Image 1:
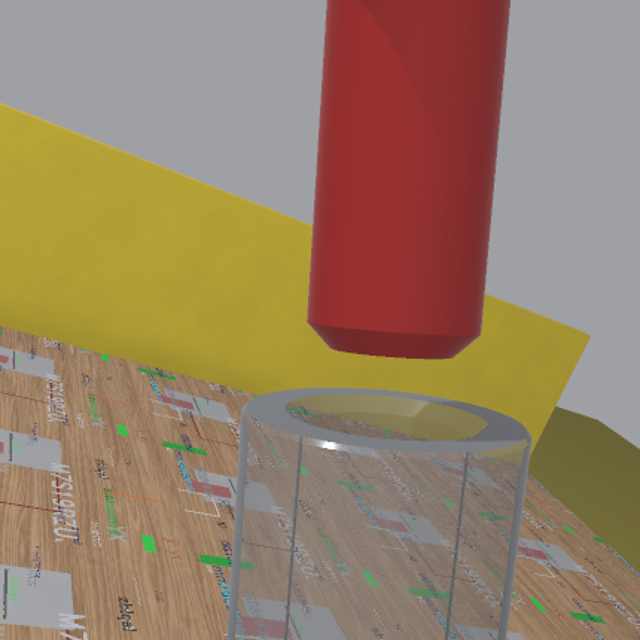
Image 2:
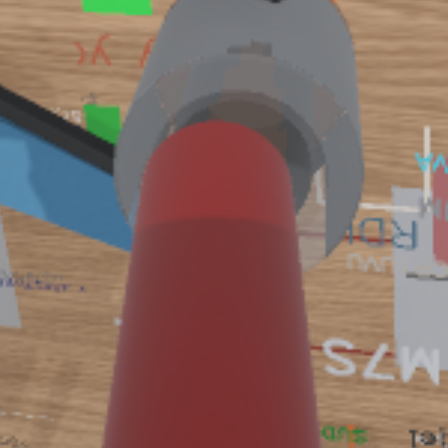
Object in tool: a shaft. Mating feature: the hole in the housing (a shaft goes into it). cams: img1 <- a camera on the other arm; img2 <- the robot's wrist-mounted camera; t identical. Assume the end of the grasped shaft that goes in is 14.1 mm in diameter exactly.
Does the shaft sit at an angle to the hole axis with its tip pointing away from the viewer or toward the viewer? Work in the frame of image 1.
Toward
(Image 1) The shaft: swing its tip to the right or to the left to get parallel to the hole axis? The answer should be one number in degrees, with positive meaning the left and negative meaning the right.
+1.1
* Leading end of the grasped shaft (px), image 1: (391, 352)
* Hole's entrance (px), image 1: (387, 414)
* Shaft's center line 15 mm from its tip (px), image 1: (406, 163)
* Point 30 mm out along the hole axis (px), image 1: (422, 43)
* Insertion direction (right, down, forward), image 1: [-0.09, 0.98, 0.17]
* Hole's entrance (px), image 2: (238, 176)
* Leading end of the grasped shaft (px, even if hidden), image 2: (216, 186)
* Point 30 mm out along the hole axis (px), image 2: (220, 298)
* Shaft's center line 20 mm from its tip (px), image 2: (215, 268)
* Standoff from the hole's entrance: 5.7 mm
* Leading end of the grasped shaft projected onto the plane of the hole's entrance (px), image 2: (220, 166)
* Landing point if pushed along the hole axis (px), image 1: (385, 419)
